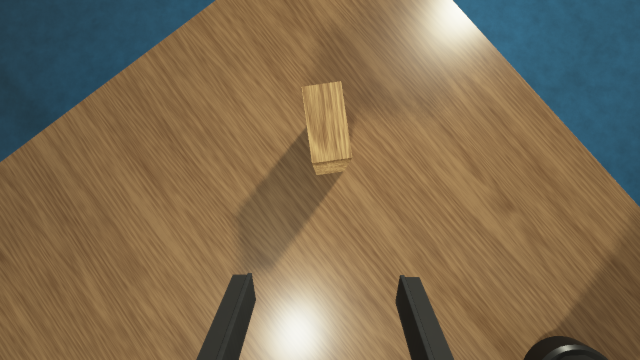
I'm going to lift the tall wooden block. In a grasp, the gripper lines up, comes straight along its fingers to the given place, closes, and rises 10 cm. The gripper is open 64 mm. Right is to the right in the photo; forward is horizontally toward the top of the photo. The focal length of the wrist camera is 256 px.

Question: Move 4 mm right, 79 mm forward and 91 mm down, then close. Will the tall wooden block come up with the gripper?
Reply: Yes.

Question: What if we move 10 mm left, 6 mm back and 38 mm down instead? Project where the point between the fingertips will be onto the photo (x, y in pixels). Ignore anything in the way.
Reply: [309, 276]

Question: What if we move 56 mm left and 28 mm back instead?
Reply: [200, 351]

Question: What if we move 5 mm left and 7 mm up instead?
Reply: [314, 293]

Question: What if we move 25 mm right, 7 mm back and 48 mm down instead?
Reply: [365, 273]

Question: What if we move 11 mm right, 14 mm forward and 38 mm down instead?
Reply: [343, 241]

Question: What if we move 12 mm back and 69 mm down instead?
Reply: [325, 271]

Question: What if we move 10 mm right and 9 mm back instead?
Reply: [348, 309]

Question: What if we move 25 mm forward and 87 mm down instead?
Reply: [325, 217]
